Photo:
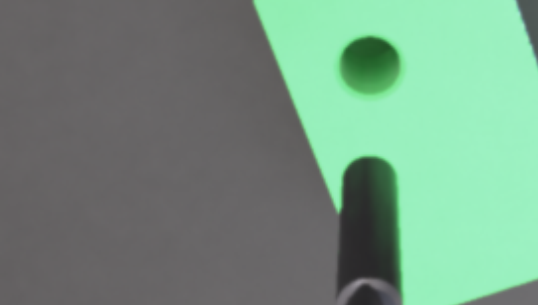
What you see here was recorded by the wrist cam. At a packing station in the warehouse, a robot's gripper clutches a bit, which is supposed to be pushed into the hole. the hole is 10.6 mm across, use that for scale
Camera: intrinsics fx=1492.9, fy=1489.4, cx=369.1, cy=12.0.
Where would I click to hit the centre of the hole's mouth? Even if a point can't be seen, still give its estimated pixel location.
[369, 67]
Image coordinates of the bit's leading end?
[369, 179]
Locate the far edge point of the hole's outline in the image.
[369, 96]
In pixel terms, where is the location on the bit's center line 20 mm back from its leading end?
[369, 241]
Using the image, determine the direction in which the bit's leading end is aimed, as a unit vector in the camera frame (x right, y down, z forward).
[0.00, -0.29, 0.96]
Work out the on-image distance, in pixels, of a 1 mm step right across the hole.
5.9
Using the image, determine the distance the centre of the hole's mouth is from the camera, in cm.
25.2 cm
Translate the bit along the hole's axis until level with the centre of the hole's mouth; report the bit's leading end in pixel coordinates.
[369, 74]
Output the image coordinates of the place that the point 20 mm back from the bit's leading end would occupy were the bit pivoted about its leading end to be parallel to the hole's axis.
[369, 241]
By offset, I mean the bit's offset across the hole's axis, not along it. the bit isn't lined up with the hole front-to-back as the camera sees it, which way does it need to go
forward, toward the camera
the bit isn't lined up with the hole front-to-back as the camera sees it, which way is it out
back, away from the camera
